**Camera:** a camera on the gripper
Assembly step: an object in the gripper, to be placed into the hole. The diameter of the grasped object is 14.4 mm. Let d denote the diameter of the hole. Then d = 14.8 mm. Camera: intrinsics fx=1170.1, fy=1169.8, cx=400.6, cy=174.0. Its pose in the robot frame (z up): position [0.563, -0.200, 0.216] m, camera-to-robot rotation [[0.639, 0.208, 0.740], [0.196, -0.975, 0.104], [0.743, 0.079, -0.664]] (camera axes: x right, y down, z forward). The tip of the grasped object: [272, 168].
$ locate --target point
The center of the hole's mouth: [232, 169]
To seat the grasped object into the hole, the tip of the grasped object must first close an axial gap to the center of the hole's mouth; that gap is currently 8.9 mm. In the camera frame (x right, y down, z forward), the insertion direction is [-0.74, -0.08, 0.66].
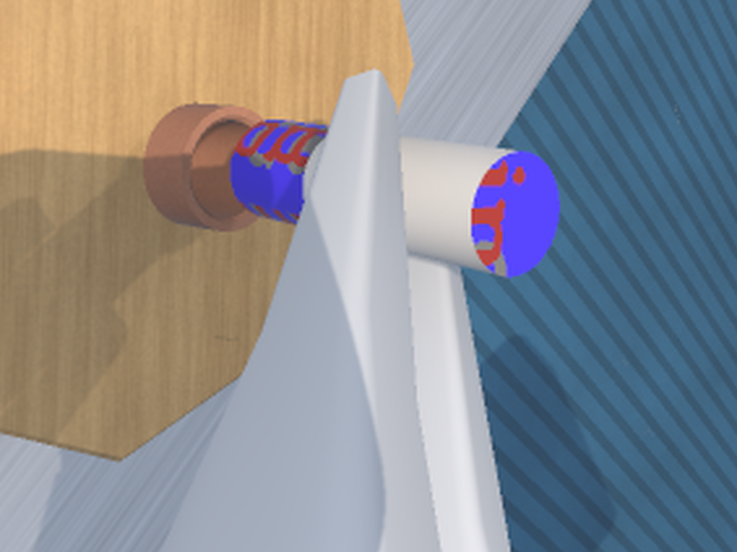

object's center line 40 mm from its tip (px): [461, 204]
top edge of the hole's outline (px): [238, 120]
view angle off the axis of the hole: 40°
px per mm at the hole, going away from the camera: 5.1
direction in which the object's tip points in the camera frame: [-0.65, -0.11, 0.75]
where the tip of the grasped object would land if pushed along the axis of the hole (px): [232, 164]

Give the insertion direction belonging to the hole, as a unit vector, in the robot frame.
[0.00, 0.00, -1.00]

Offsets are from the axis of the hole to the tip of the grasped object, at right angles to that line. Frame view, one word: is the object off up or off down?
up

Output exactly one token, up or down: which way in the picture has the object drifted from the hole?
up

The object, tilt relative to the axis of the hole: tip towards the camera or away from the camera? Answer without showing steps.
away

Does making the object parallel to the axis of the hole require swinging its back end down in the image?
no

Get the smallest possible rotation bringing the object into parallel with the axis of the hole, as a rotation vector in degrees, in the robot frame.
[-3, 7, 0]
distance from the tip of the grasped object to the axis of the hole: 0.8 mm
